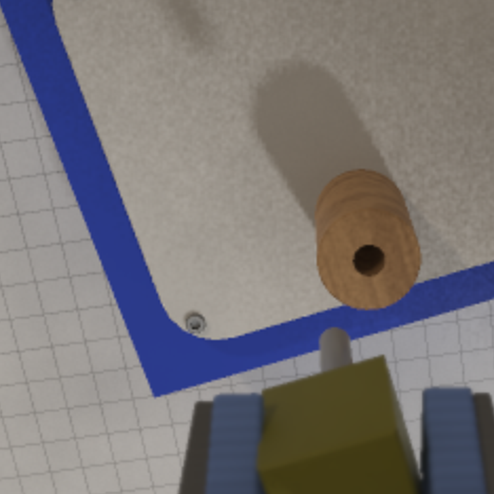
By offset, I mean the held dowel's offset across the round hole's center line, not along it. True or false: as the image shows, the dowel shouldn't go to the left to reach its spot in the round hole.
True
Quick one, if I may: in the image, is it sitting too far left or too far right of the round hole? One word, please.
left
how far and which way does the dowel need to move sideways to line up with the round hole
8 mm right
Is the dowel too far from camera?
Yes
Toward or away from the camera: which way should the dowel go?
Toward the camera
